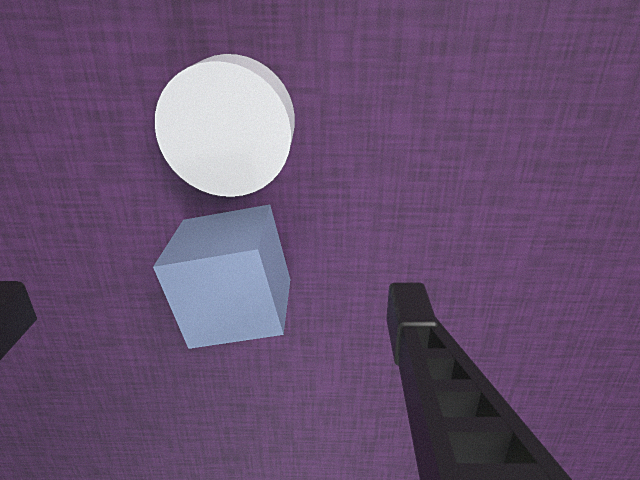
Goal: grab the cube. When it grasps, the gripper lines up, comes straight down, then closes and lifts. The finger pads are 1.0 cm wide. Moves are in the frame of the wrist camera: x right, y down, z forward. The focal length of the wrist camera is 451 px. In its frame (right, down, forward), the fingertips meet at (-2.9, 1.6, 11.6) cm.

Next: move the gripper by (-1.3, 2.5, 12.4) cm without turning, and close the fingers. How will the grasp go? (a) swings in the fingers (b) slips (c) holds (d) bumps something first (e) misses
b
